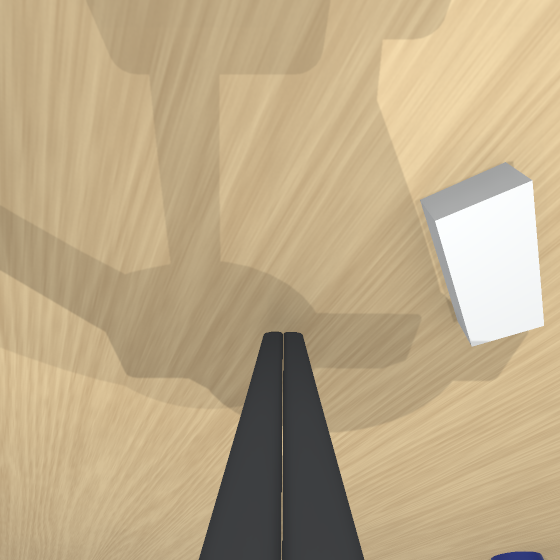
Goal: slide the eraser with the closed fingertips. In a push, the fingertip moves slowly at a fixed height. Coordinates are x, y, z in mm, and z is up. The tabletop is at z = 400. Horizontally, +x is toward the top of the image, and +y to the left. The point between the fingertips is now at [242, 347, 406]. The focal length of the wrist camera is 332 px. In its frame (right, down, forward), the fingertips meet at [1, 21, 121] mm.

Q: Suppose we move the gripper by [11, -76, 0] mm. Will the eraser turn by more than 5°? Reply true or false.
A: true

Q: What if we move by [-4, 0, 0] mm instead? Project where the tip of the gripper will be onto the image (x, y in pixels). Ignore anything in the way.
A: [283, 346]
